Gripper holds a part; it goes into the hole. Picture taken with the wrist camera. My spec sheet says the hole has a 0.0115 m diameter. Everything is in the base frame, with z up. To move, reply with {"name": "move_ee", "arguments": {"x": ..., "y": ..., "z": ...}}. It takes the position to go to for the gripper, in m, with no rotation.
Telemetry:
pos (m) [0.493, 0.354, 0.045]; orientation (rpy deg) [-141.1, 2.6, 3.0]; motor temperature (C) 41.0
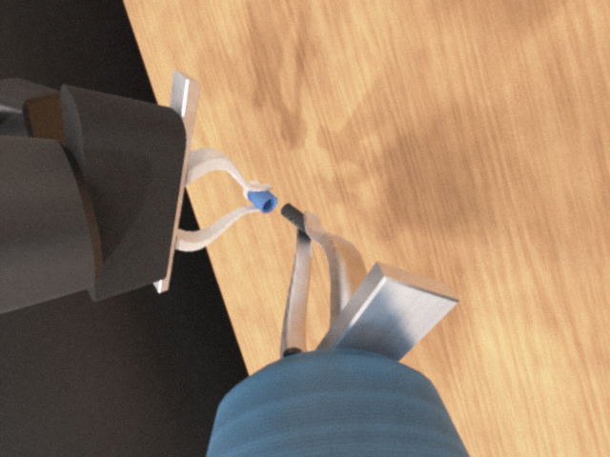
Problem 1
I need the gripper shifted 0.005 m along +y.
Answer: {"name": "move_ee", "arguments": {"x": 0.493, "y": 0.359, "z": 0.045}}
